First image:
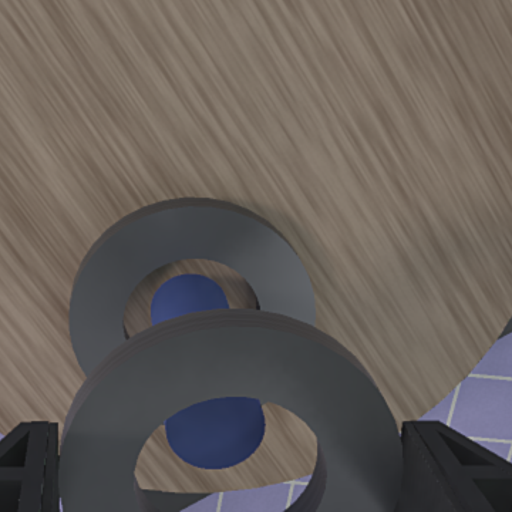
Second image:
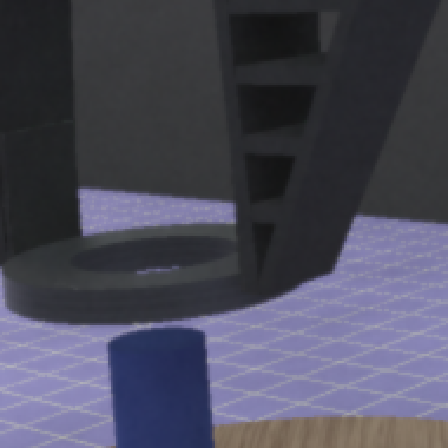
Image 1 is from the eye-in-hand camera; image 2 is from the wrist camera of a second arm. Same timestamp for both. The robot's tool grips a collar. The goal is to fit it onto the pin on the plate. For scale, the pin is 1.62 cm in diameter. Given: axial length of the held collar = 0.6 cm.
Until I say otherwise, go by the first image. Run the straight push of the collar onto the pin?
Yes. It's lined up and straight, so slide it straight on.
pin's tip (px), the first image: [215, 427]
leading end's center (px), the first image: [224, 455]
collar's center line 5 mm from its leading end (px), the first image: [229, 477]
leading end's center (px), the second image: [157, 286]
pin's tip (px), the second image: [156, 339]
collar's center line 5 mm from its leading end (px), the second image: [155, 257]
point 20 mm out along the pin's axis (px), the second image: [146, 220]
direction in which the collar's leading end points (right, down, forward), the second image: [0.07, 0.99, 0.09]
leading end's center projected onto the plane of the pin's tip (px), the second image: [162, 338]
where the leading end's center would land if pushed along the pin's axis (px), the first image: [217, 421]
